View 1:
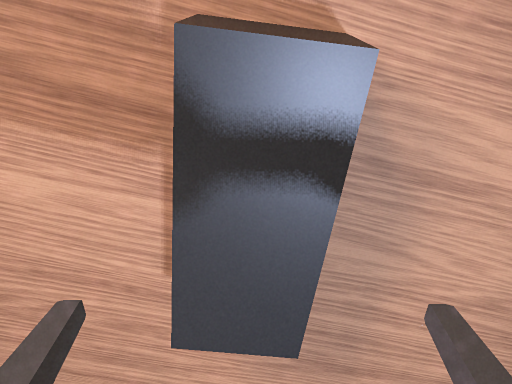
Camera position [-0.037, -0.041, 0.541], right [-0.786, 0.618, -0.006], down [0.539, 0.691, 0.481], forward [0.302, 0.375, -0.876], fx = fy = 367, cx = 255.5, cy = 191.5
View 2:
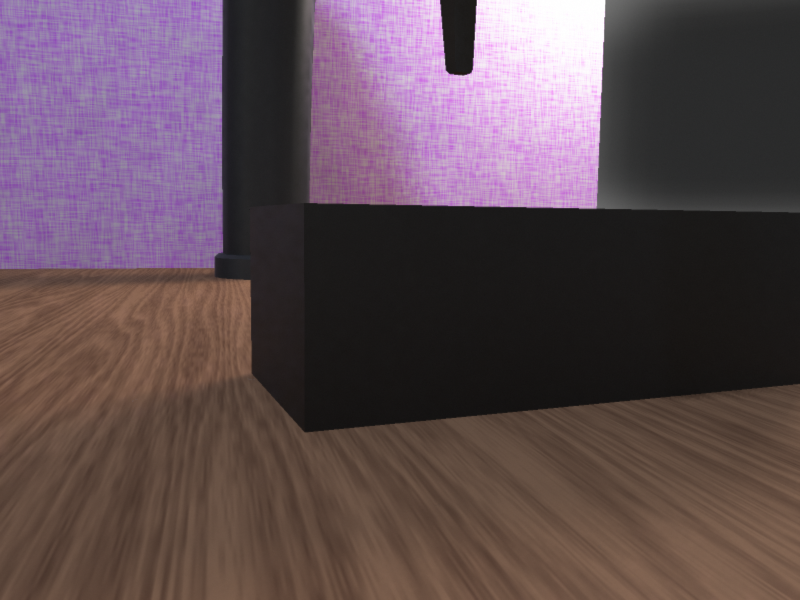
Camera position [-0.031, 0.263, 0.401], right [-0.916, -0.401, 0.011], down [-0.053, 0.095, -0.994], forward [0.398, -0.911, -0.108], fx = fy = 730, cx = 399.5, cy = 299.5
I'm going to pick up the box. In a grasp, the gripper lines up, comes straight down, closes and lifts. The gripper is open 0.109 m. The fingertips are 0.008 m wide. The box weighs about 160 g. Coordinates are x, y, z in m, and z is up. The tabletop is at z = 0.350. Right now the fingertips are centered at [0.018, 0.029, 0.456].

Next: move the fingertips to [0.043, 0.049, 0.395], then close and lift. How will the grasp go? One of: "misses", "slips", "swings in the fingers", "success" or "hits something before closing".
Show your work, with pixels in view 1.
Open fingertips: [133, 260] and [349, 262]
Their height above the table: 0.045 m
Way in: clear.
The fingers overlap it by 0.009 m from their tips.
Width at the pads: 0.072 m
Once gripped, the pads press on it about 5° from head-on.
Weight: about 160 g
Center of mass: [252, 202], 0.024 m horizontally from the middle of where it's gripped
The pads can hold that.
Answer: success

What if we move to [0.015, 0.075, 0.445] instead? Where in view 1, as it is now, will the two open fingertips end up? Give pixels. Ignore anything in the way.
[196, 350] and [475, 353]

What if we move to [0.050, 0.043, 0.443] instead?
[74, 340] and [354, 343]
